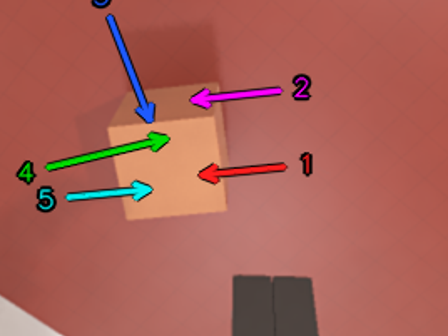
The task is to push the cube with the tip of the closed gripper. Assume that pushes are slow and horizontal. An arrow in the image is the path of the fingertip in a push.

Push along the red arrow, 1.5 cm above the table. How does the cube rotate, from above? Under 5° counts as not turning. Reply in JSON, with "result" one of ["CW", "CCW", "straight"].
{"result": "CW"}
